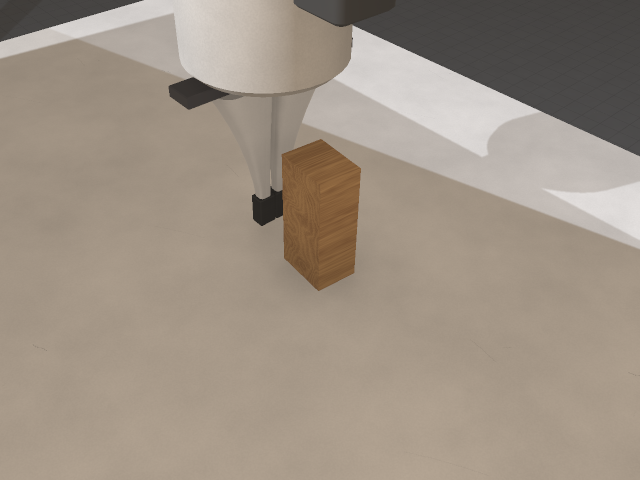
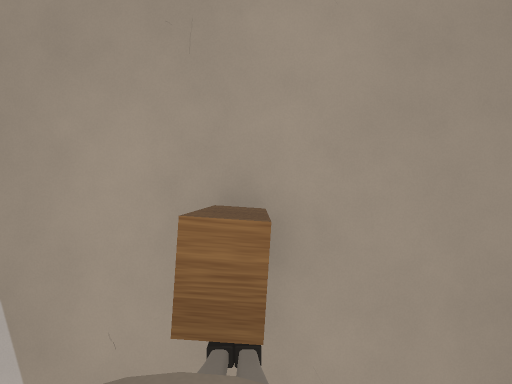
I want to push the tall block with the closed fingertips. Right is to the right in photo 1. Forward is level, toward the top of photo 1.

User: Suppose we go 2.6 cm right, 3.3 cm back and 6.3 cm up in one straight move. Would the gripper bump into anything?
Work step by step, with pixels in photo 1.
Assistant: Path of the gripper's tip: [271, 215] to [320, 152]
Height above the table: 0.9 cm to 7.2 cm
After 3.7 cm, a finger hits the tall block at [284, 197].
Answer: Yes
